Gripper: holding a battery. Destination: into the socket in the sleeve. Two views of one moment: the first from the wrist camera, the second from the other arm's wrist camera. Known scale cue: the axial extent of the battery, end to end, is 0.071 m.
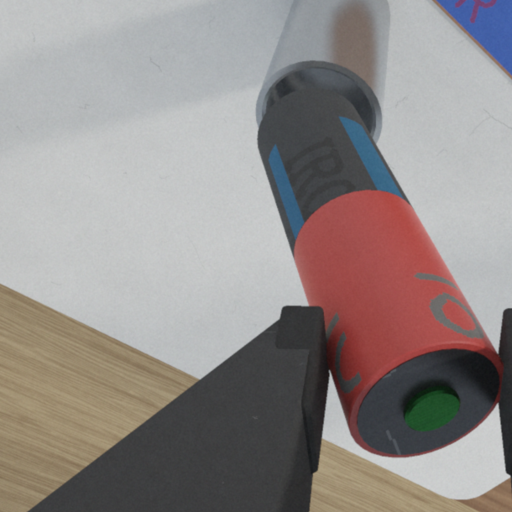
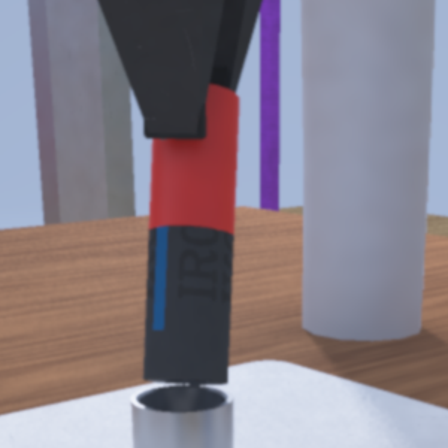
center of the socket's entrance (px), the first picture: (319, 119)
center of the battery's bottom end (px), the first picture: (310, 135)
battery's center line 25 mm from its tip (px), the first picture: (341, 205)
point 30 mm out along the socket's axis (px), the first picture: (299, 207)
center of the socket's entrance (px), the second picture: (182, 397)
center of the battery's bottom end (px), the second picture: (185, 382)
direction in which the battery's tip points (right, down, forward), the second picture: [-0.04, 1.00, 0.05]
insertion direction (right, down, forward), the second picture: [-0.01, 0.93, 0.37]
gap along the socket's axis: 4.3 mm
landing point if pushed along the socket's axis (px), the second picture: (185, 399)
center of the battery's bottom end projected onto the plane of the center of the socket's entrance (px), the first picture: (312, 125)
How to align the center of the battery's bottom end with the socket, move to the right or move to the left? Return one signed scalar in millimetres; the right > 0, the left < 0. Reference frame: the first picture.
+1.0
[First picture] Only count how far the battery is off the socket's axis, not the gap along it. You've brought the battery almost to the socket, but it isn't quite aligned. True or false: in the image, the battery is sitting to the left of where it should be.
True
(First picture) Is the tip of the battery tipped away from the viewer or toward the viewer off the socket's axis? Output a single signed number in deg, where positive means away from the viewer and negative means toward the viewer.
+6
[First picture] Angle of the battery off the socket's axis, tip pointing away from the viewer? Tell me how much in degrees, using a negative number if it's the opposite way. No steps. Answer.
+6
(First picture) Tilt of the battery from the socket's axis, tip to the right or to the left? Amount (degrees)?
left, 18°
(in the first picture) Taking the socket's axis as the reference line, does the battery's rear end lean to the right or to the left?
right
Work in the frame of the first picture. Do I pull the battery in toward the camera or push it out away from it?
Pull it in toward the camera, 1.7 mm.
